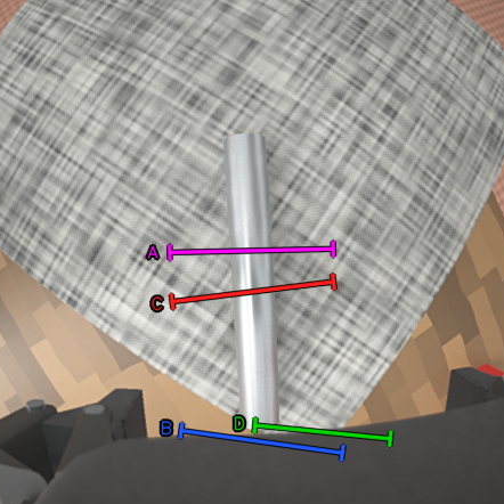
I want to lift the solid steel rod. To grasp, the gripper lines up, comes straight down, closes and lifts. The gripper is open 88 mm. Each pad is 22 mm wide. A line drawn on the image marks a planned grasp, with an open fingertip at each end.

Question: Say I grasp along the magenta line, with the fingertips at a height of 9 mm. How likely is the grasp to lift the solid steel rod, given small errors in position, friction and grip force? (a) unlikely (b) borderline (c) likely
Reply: c
